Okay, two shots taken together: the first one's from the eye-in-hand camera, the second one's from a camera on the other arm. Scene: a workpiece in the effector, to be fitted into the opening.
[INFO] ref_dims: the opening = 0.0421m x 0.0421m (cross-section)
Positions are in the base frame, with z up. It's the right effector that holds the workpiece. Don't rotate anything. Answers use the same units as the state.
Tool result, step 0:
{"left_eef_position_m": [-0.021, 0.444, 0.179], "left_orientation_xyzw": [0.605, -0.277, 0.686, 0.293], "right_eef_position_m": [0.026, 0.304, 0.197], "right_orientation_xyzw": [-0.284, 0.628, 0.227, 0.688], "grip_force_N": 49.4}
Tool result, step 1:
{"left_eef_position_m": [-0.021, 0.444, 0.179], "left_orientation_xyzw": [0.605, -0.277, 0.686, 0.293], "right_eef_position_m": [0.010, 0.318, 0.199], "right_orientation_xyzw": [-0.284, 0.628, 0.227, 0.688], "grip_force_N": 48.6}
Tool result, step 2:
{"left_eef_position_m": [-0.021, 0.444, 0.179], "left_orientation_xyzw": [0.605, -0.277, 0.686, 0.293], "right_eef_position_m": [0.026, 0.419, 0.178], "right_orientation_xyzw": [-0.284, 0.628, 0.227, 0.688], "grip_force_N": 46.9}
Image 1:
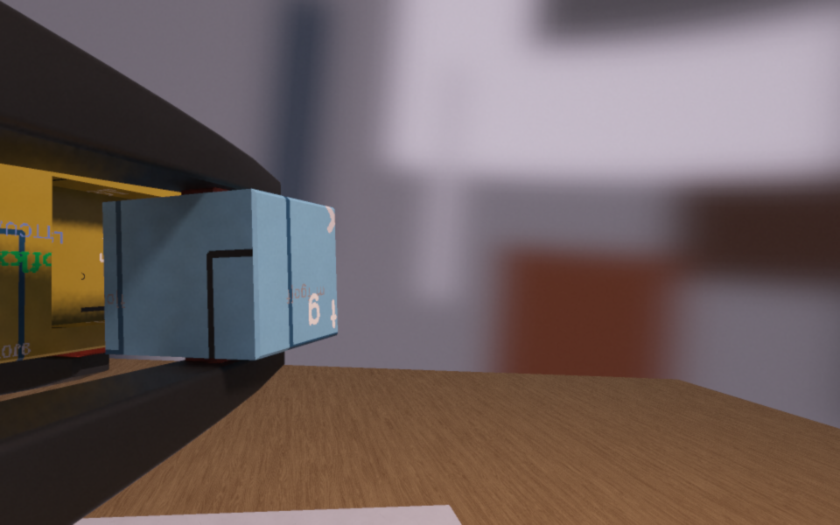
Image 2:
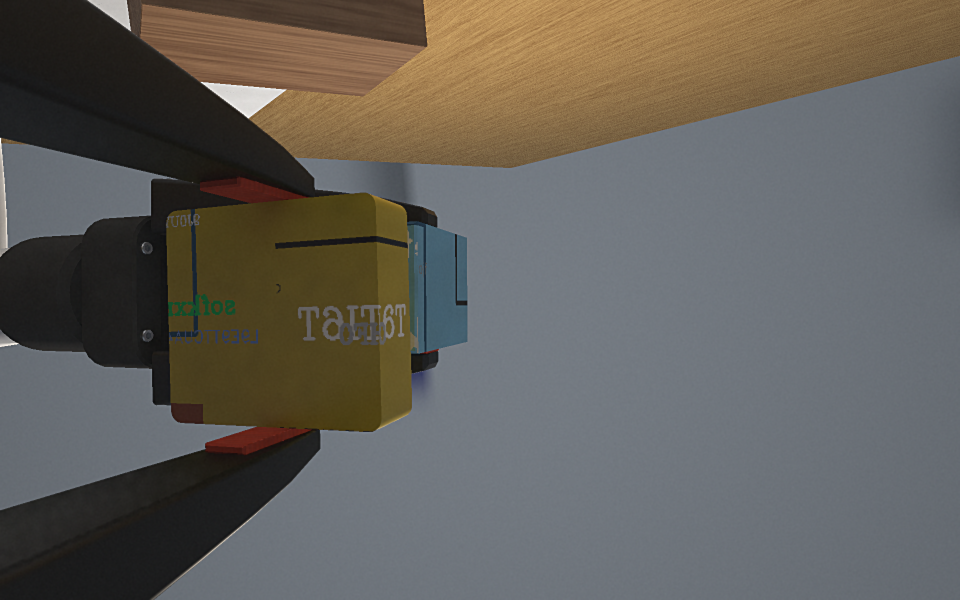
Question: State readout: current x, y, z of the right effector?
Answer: [0.026, 0.419, 0.178]
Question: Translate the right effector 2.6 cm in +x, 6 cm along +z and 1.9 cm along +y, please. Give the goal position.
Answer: [0.052, 0.438, 0.238]
